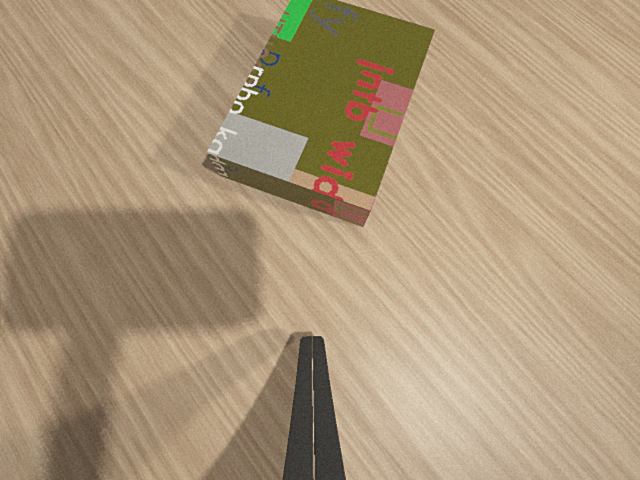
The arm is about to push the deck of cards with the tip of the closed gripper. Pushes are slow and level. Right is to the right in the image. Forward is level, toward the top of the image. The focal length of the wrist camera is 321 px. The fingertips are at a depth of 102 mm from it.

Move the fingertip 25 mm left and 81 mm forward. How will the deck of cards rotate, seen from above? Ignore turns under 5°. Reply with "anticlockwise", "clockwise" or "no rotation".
clockwise

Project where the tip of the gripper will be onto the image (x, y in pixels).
[250, 121]

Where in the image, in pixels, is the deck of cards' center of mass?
[328, 102]

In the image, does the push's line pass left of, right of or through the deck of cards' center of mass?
Left of it
